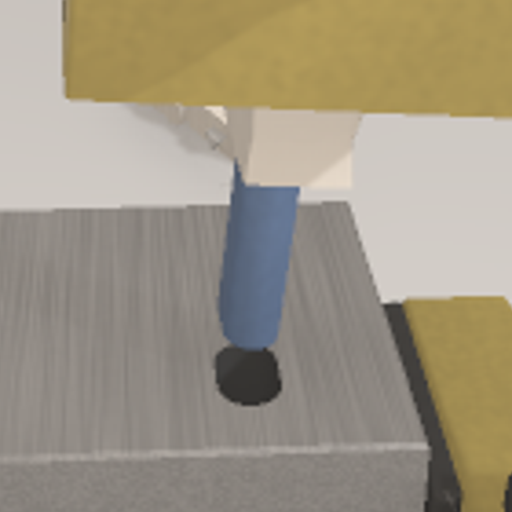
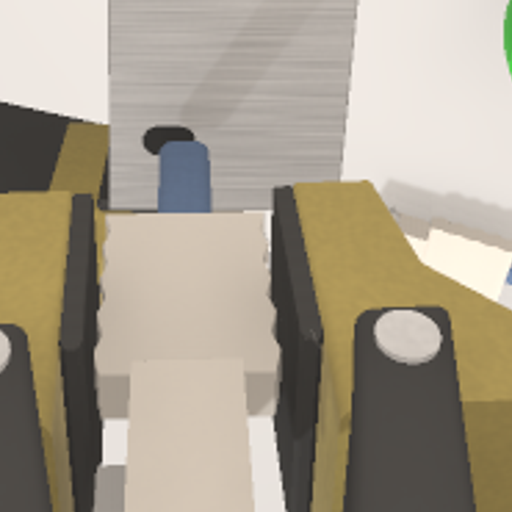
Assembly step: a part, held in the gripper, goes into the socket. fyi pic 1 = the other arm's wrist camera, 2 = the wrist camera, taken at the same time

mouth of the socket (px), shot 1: [247, 373]
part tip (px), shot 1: [246, 322]
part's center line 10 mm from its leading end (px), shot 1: [266, 180]
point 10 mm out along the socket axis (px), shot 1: [250, 232]
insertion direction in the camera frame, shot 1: [0.01, 0.91, 0.41]
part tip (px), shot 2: [184, 152]
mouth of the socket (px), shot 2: [168, 140]
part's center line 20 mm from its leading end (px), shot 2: [185, 274]
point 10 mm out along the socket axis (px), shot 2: [169, 187]
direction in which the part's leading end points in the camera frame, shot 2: [-0.02, -0.46, 0.89]
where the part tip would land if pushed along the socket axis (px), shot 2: [183, 141]
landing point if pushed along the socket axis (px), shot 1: [246, 355]
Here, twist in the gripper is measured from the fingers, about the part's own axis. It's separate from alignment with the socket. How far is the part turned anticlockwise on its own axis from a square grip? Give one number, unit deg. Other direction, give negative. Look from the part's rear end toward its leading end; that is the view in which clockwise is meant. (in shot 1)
0
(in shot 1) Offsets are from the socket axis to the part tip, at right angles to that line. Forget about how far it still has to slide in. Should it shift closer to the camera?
Yes
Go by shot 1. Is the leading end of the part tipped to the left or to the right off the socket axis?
left
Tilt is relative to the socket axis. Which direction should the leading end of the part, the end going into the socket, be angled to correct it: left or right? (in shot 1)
right
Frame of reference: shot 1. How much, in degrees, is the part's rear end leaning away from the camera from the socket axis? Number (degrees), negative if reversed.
0
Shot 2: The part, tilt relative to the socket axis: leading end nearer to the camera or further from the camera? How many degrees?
5 degrees nearer
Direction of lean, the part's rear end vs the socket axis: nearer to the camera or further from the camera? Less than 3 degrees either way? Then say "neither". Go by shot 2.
further
